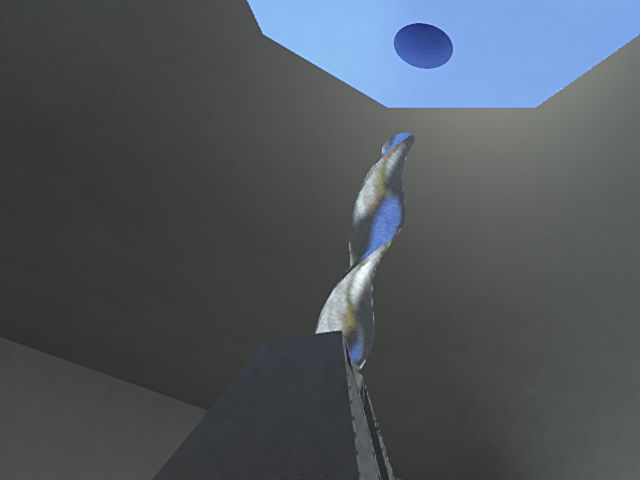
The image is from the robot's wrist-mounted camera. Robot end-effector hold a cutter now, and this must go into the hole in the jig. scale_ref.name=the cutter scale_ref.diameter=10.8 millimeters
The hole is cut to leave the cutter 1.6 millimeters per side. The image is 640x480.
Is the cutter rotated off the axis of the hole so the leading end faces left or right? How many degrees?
Left, 0.3 degrees
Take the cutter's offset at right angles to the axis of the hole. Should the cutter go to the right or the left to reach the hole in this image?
The left
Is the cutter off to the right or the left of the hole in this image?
The right
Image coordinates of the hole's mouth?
[423, 46]
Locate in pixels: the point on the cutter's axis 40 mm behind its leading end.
[350, 314]
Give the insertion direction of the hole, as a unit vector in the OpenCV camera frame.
[0.28, -0.84, 0.47]
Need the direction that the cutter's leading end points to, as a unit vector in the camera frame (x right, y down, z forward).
[0.27, -0.85, 0.46]
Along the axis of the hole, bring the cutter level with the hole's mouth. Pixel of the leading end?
[426, 47]
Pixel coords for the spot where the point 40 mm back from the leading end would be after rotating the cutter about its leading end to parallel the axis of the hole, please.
[349, 313]
